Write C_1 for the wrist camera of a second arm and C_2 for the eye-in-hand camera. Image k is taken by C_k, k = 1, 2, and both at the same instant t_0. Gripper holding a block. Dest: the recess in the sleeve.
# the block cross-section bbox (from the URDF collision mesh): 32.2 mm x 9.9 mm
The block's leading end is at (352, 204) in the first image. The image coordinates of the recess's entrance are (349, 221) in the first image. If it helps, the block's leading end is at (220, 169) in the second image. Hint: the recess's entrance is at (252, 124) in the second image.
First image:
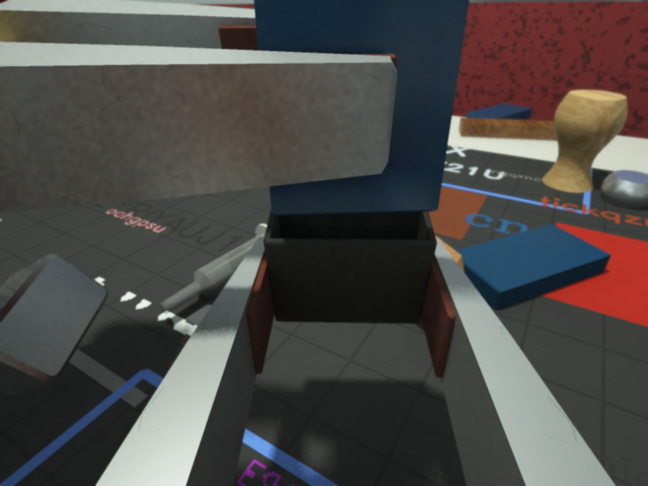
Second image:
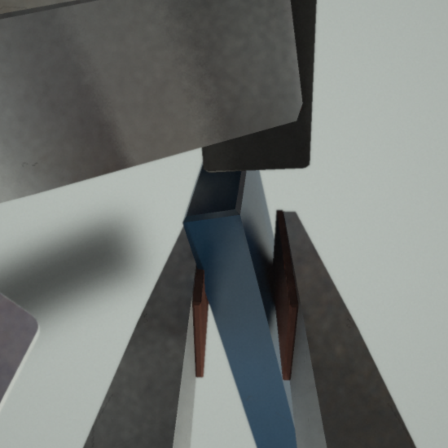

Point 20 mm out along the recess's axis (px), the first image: (351, 140)
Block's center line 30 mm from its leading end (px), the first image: (357, 39)
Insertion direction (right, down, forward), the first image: [0.01, 0.76, 0.65]
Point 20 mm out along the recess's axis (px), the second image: (254, 218)
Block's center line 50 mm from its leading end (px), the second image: (268, 350)
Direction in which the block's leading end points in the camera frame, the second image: [-0.24, -0.84, -0.49]
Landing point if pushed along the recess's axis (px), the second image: (218, 125)
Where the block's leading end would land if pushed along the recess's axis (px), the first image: (351, 238)
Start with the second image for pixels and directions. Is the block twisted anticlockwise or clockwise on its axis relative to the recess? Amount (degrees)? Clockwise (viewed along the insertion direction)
Anticlockwise, 5°
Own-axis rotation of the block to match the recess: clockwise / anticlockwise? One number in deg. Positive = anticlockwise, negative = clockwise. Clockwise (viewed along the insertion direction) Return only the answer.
-5
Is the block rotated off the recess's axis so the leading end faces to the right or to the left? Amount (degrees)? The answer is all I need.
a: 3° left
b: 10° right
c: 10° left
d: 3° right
c
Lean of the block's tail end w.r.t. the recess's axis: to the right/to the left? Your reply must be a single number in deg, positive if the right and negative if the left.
10
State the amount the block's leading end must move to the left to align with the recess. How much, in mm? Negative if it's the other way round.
-6.3
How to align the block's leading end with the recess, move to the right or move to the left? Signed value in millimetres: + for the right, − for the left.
6.3
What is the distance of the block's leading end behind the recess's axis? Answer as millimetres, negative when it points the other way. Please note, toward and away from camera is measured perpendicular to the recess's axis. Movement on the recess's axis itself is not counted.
0.5
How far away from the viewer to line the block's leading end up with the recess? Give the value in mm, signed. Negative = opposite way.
-0.5
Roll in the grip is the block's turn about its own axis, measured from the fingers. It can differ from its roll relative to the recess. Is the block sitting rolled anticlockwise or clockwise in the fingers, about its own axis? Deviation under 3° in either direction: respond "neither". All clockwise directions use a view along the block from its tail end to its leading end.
Anticlockwise
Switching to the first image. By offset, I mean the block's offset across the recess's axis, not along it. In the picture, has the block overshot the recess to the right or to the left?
It has overshot to the right.
